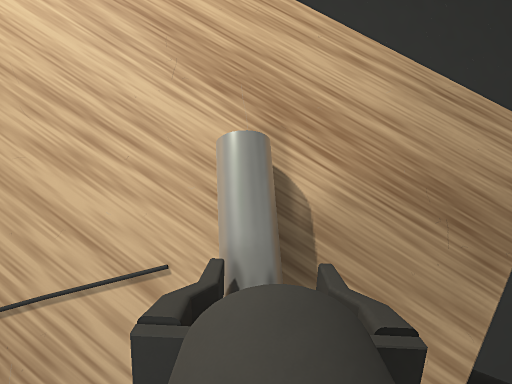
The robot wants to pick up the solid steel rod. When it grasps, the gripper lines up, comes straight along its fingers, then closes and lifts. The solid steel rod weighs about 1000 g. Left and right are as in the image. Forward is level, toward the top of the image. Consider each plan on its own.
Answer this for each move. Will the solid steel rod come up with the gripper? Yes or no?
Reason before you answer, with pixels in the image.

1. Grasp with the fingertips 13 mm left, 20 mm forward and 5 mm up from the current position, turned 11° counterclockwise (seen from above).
Open fingertips: [201, 248] and [292, 235]
Their height above the table: 40 mm
Way in: clear.
The fingers overlap it by 4 mm from their tips.
They meet a corner or a slope.
That's too steep for friction to hold.
Answer: No

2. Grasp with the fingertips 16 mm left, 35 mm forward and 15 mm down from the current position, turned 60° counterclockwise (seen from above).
Open fingertips: [220, 257] and [265, 190]
Their height above the table: 21 mm
Way in: a finger hits the solid steel rod at [251, 281].
Answer: No
